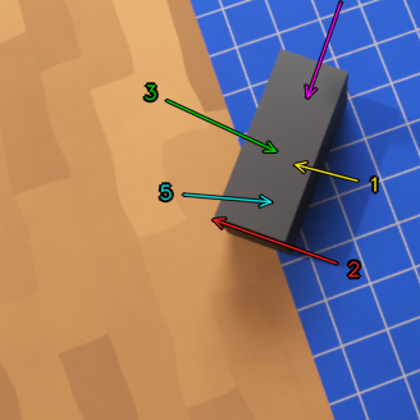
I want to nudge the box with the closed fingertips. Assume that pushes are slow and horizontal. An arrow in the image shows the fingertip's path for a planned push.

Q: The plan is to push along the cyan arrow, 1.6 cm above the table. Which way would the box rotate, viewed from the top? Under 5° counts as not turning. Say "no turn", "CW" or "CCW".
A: CCW
